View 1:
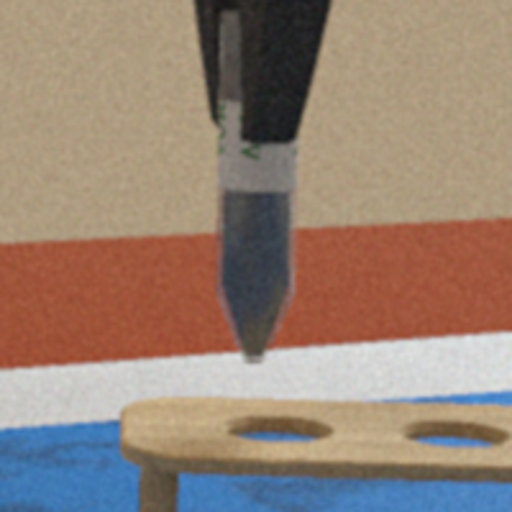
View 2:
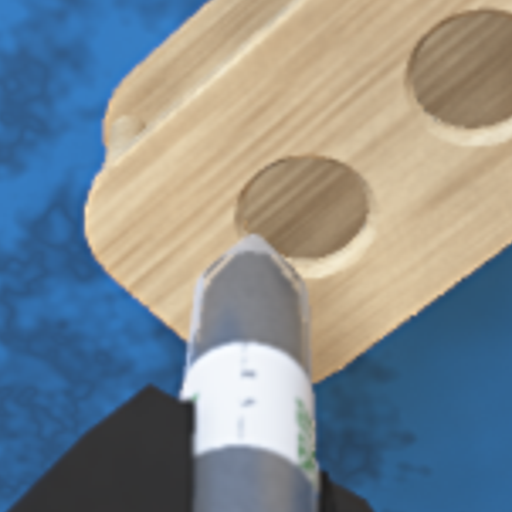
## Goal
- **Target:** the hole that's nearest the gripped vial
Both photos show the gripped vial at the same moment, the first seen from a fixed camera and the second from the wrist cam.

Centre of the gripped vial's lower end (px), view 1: (253, 361)
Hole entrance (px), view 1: (277, 428)
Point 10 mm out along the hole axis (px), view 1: (279, 358)
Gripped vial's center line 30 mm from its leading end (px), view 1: (257, 152)
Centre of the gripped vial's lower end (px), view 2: (253, 246)
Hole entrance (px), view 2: (306, 218)
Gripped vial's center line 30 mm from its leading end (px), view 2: (245, 438)
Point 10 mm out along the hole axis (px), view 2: (311, 268)
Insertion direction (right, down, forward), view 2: [0.05, -0.38, 0.92]
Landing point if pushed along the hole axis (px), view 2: (252, 205)
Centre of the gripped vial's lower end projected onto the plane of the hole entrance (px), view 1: (251, 419)
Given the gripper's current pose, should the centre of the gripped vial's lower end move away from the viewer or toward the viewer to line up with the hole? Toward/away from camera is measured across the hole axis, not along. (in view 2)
Away
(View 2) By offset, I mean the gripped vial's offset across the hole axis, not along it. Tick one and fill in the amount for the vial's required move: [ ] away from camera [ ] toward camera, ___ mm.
Away from camera, 2 mm
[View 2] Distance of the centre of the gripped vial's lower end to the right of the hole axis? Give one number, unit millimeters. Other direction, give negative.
-6
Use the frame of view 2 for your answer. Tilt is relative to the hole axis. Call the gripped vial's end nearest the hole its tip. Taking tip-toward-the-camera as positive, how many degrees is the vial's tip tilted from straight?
-2 degrees
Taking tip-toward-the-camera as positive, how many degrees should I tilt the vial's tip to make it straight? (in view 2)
2 degrees
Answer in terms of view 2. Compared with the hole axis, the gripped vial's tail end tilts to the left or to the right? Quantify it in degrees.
Left, 2°
